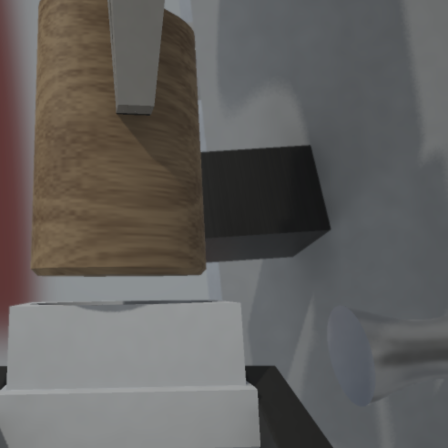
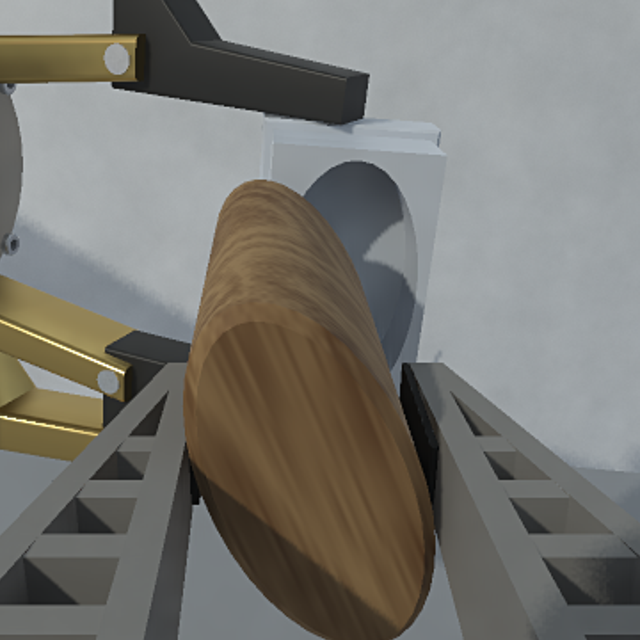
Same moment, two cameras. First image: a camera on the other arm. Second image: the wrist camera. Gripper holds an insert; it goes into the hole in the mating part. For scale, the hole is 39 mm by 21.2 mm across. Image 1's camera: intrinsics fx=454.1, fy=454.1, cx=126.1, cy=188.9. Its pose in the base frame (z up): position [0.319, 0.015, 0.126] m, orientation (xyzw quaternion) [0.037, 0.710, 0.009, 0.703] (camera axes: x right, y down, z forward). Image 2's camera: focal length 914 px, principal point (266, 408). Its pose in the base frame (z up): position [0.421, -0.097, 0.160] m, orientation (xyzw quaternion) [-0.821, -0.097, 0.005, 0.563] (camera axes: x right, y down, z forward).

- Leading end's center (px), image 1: (124, 275)
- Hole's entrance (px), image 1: (124, 302)
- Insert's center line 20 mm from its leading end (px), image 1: (123, 175)
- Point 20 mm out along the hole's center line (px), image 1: (123, 207)
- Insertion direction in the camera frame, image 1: [0.01, 0.98, -0.21]
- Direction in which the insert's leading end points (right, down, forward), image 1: [0.01, 0.98, -0.21]
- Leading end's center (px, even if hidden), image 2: (295, 301)
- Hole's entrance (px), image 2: (344, 294)
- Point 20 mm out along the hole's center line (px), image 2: (356, 341)
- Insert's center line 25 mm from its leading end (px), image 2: (302, 367)
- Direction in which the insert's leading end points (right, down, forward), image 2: [0.00, -0.42, 0.91]
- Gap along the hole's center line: 5.4 mm
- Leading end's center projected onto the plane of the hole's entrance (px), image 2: (294, 290)
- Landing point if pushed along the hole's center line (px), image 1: (125, 303)
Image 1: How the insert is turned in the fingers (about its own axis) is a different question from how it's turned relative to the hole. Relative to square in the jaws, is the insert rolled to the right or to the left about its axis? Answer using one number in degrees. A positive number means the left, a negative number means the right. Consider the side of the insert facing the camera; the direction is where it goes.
-22
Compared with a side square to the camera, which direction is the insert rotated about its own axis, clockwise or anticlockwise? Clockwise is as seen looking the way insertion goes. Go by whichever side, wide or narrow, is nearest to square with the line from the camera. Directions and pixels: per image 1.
Anticlockwise
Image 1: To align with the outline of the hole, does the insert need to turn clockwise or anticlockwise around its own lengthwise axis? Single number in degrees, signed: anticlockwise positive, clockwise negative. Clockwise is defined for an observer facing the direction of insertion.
-27
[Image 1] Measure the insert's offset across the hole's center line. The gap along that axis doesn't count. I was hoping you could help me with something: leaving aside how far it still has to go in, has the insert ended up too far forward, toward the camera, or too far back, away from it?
forward
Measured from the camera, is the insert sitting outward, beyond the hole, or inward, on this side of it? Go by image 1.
Inward
